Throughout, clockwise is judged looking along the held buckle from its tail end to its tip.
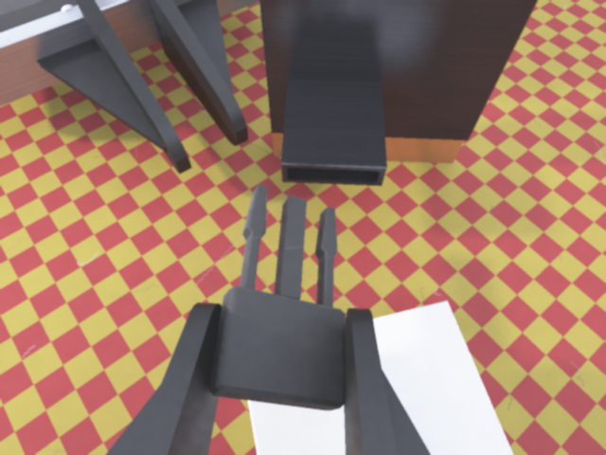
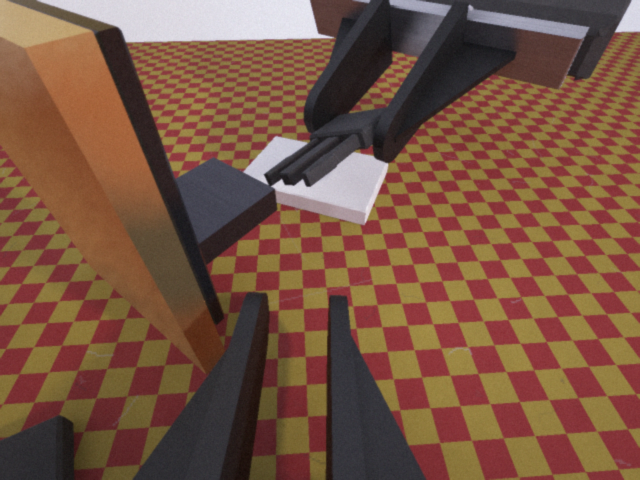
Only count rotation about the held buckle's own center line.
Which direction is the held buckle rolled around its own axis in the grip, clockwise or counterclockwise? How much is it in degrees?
Clockwise, 24.7°
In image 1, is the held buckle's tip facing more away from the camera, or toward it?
Away
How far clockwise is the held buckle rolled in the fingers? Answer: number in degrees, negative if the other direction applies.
24.7
